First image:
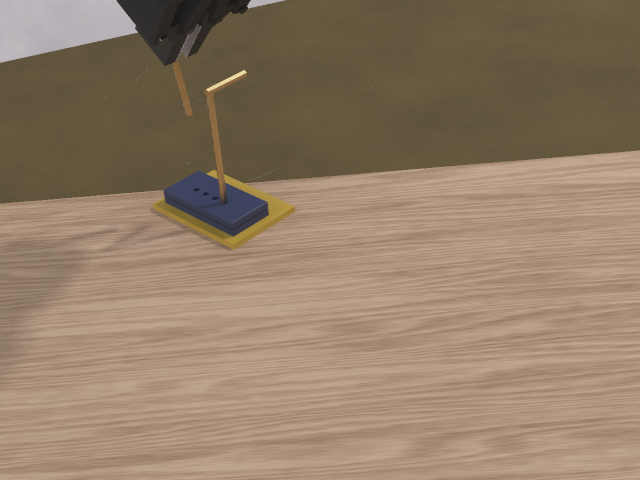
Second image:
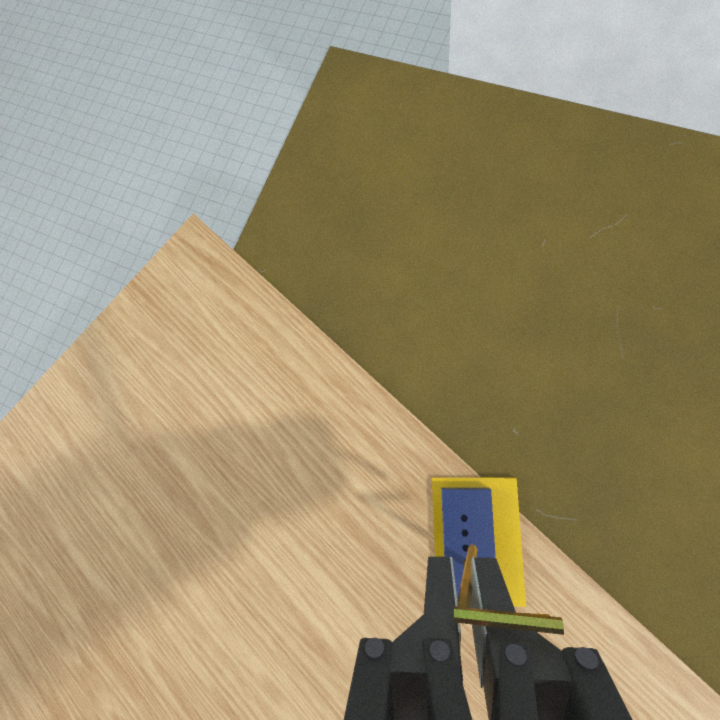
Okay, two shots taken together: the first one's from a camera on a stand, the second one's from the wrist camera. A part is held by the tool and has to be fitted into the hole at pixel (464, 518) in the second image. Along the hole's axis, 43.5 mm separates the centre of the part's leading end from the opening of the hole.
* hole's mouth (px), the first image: x=196, y=189
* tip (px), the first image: x=189, y=114
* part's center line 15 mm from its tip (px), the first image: x=182, y=88
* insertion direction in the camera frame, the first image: [0.07, 0.83, 0.56]
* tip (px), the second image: x=472, y=548
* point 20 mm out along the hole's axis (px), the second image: x=467, y=527
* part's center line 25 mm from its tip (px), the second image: x=469, y=567
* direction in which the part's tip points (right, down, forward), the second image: [0.29, 0.17, 0.94]
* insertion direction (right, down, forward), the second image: [0.17, 0.17, 0.97]
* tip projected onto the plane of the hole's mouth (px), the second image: x=464, y=525
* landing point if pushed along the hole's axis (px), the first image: x=200, y=191
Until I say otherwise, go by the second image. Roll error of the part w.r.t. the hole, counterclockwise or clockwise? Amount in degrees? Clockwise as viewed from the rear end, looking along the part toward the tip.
Hard to tell from this view: probably between 14.0° clockwise and 18.0° counterclockwise. I'd look again from closer, or from another side.
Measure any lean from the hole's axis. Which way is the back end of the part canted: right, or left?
It's canted left.
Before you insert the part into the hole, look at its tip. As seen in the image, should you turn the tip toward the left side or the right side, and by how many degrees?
The left side, 7.3 degrees
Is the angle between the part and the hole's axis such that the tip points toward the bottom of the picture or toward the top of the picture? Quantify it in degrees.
0.3° down
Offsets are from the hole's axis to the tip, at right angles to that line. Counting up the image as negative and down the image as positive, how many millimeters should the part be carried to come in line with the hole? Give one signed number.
-3.3 mm
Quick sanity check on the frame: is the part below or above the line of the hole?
Below
